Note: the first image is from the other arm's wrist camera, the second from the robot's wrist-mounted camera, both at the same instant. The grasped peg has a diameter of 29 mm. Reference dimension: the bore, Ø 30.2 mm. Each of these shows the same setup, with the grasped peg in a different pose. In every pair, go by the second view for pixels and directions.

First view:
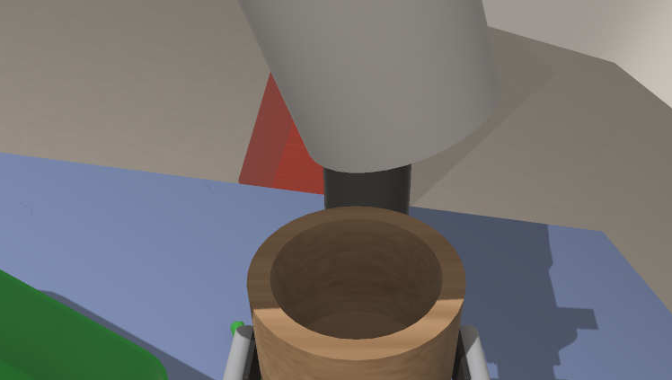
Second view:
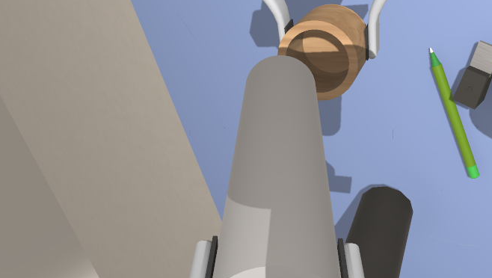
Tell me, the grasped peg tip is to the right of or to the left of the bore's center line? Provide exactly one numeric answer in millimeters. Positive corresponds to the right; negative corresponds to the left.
-6.2

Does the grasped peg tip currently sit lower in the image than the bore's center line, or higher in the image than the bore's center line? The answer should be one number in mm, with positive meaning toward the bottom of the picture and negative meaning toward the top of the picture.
+1.2
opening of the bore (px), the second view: [316, 62]
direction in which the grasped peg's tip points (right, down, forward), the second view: [0.01, -0.52, 0.85]
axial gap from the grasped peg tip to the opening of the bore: 31.4 mm

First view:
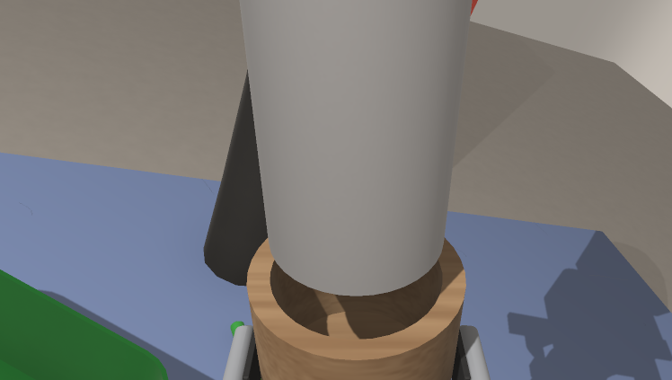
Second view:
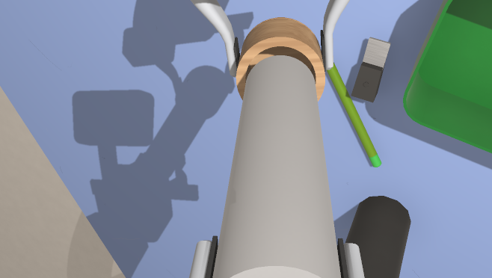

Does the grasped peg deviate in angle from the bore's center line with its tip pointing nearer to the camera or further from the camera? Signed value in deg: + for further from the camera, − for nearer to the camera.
0

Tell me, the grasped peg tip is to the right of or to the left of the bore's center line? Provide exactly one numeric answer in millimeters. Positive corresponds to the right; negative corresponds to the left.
0.0

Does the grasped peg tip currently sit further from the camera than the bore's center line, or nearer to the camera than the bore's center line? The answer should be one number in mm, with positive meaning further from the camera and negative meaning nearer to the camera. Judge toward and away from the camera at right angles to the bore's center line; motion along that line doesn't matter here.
0.0
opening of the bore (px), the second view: [280, 80]
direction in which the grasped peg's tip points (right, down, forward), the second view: [0.01, -0.52, 0.85]
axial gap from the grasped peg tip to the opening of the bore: 9.0 mm
